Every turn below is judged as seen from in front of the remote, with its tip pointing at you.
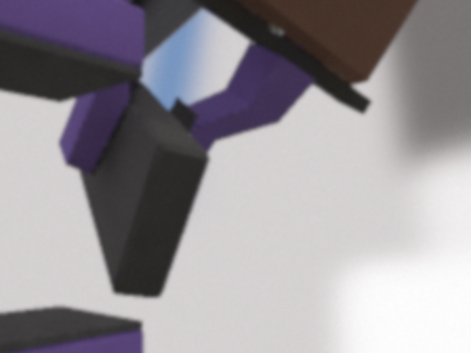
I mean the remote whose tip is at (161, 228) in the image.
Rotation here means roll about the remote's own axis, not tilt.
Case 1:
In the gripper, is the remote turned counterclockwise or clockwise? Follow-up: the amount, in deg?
Counterclockwise, 11°
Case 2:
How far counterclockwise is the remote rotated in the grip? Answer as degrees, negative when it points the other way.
11
